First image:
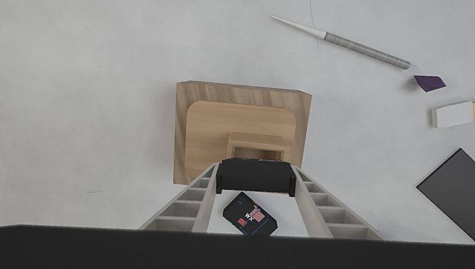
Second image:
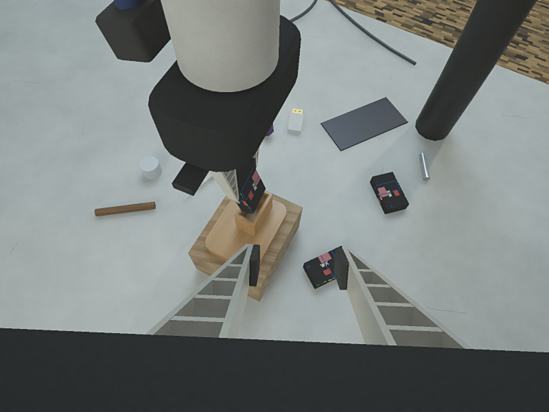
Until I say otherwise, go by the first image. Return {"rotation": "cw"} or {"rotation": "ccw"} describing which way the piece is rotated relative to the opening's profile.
{"rotation": "ccw"}
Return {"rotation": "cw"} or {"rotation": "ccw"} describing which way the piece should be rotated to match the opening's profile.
{"rotation": "cw"}
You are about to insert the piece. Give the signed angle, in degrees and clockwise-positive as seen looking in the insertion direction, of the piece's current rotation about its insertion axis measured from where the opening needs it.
-3°
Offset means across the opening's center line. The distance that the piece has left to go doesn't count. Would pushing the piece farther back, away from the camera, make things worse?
Yes
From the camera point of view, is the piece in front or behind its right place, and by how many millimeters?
Behind, 1 mm
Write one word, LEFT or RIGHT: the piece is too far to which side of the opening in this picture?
LEFT
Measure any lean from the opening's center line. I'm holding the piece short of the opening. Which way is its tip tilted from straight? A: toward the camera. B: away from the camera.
B
